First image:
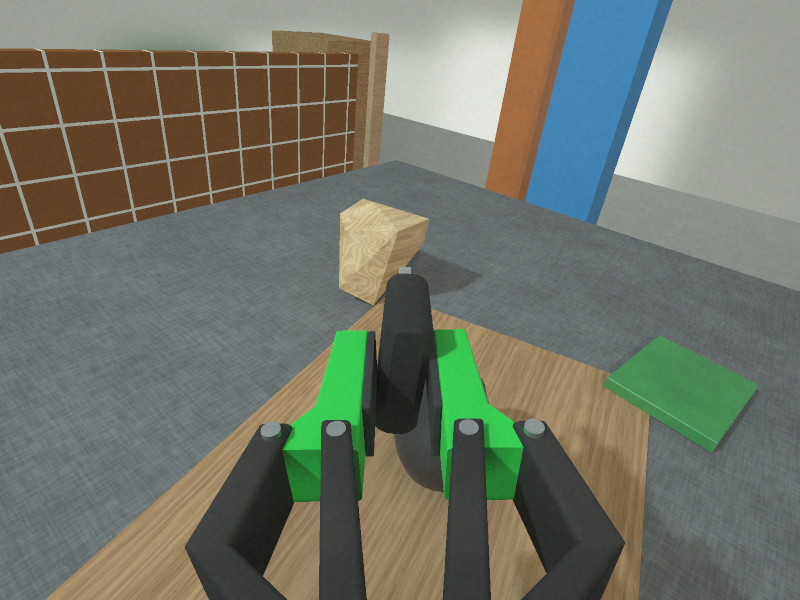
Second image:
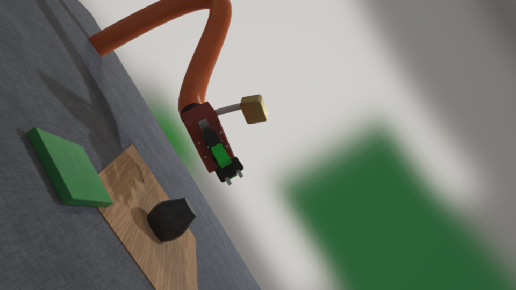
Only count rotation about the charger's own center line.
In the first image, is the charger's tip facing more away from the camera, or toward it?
away

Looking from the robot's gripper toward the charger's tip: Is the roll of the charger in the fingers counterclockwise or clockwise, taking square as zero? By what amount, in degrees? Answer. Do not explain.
7° clockwise

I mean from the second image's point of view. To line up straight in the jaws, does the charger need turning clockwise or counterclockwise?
clockwise
